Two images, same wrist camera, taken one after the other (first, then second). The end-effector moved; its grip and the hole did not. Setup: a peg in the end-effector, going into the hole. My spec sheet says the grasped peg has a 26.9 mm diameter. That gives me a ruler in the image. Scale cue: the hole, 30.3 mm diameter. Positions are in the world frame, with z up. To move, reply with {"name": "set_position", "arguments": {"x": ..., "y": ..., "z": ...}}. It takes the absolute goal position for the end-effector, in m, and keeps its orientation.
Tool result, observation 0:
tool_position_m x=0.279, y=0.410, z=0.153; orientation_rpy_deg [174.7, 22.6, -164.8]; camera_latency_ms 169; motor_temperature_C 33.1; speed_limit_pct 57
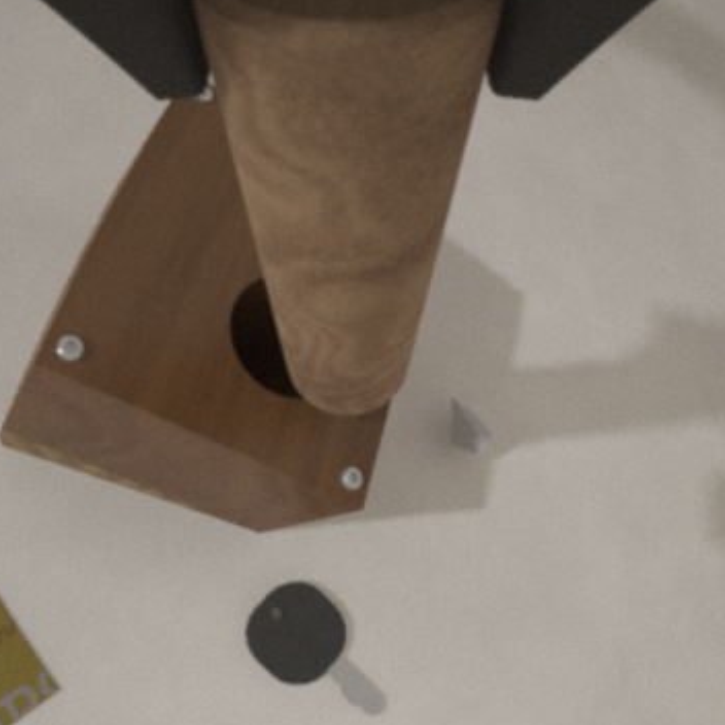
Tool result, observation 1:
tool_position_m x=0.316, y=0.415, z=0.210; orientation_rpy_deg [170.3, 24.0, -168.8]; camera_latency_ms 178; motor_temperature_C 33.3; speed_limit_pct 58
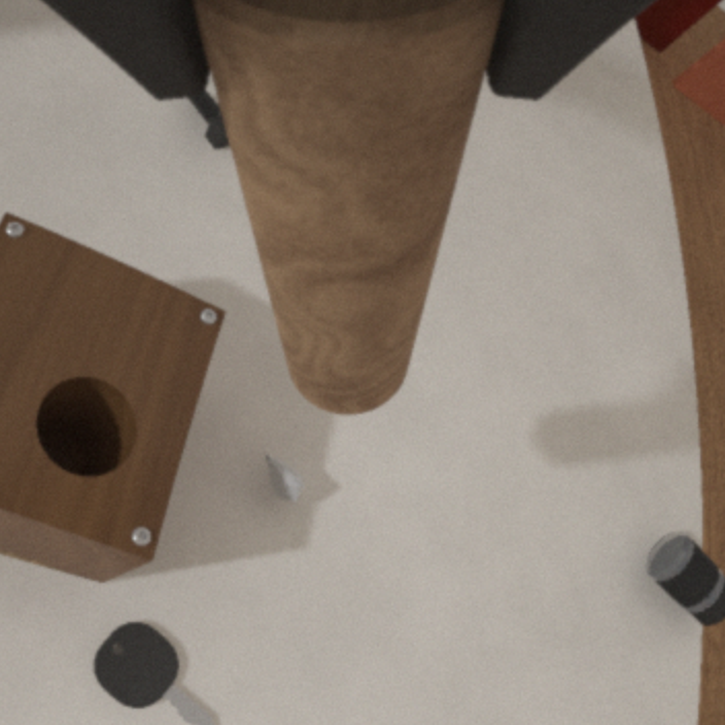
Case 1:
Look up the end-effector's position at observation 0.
x=0.279, y=0.410, z=0.153
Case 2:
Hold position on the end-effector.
{"name": "set_position", "arguments": {"x": 0.316, "y": 0.415, "z": 0.210}}
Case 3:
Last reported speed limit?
58%
